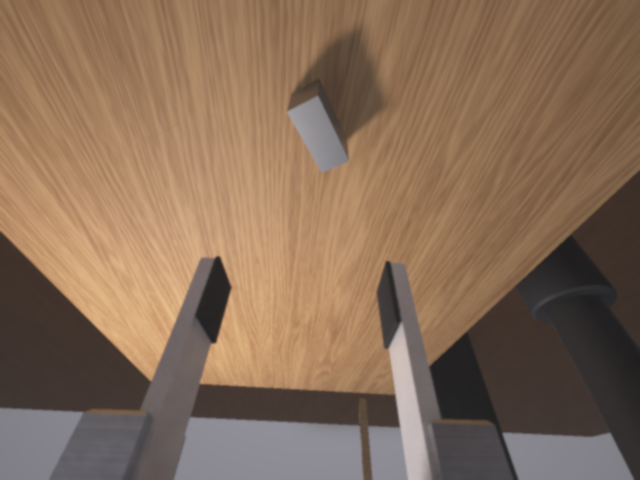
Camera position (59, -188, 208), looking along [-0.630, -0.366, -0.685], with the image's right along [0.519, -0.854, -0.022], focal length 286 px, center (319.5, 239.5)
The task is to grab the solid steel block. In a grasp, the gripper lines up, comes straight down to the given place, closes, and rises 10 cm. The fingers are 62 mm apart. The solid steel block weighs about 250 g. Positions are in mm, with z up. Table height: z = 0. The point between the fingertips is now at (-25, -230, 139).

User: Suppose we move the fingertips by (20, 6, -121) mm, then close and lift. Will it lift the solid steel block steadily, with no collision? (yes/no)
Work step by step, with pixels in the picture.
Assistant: Open fingertips: (273, 101) and (370, 104)
Their height above the table: 18 mm
Way in: clear.
The fingers overlap it by 12 mm from their tips.
Width at the pads: 26 mm
Once gripped, the pads press on it head-on.
Weight: about 250 g
Center of mass: (320, 127), 18 mm horizontally from the middle of where it's gripped
The pads can hold that.
Answer: yes
